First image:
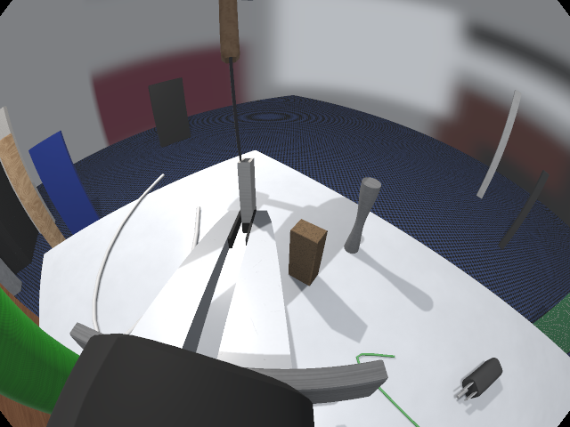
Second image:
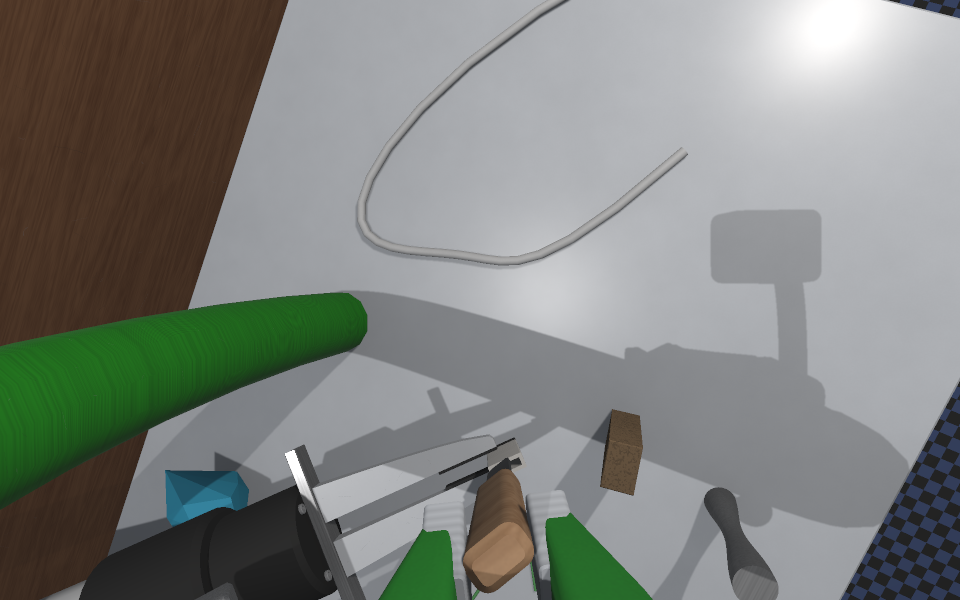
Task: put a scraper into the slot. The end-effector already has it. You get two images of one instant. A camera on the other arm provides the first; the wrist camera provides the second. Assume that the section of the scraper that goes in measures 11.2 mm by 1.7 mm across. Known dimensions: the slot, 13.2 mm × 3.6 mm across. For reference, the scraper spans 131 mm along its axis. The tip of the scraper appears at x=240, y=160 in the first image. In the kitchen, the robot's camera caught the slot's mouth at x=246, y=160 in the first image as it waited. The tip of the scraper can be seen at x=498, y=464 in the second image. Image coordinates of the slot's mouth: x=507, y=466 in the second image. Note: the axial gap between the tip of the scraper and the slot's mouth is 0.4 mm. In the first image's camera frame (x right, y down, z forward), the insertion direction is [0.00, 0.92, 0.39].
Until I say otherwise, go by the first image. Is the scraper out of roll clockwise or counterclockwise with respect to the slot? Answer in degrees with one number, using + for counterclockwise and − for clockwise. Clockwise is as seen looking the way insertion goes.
13.6
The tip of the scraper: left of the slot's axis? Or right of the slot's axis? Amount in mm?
Left, 3.1 mm
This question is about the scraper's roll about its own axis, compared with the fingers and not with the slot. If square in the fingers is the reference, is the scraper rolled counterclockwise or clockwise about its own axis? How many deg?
Counterclockwise, 31.4 degrees
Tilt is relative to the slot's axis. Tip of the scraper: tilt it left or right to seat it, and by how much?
Left by 4.4°
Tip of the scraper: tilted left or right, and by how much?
Right by 4.4°
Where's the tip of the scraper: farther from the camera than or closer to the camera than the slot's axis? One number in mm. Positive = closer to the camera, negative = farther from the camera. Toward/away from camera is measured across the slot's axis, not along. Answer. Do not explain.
2.4
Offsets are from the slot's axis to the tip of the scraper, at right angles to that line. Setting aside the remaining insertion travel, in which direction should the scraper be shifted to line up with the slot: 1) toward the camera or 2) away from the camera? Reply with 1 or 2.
2
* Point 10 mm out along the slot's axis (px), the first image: x=245, y=142
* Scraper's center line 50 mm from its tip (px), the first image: x=231, y=70
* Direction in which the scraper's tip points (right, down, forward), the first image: [0.08, 0.91, 0.40]
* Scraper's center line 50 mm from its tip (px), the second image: x=498, y=485
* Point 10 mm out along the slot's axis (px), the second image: x=508, y=472
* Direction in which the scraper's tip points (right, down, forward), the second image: [0.03, 0.17, 0.99]
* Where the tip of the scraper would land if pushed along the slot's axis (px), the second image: x=498, y=464
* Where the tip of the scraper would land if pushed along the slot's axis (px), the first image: x=240, y=161
